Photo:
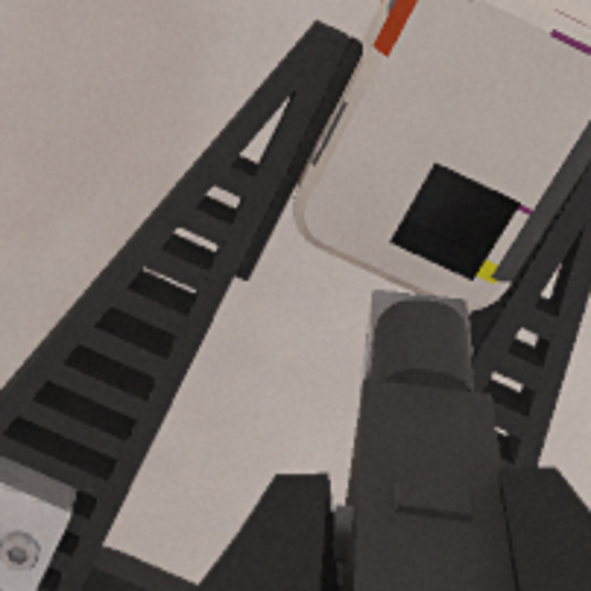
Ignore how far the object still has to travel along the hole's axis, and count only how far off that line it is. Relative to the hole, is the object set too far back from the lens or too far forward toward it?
Too far back from the lens, 10 mm.

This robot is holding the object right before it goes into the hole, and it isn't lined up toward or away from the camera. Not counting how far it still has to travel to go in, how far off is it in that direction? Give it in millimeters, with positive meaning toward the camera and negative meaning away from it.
-10 mm

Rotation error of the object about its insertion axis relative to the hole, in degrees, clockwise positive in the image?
-20

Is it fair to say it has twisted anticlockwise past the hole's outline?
Yes

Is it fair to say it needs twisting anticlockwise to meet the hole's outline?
No

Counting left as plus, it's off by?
6 mm
